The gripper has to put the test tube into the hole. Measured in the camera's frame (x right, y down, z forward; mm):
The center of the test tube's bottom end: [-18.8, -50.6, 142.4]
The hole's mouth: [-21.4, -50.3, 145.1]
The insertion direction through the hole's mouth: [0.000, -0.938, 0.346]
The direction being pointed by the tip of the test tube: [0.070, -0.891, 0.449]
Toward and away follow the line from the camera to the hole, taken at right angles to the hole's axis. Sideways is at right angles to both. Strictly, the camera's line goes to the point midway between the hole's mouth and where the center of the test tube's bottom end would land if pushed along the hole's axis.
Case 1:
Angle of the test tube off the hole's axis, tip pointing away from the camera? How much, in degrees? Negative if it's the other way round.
6
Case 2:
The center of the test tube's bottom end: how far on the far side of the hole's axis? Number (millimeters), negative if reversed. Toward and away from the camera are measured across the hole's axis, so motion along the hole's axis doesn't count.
-3
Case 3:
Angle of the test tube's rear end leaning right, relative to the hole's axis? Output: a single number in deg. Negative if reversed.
-5
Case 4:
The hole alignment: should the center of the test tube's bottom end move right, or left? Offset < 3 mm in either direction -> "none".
none
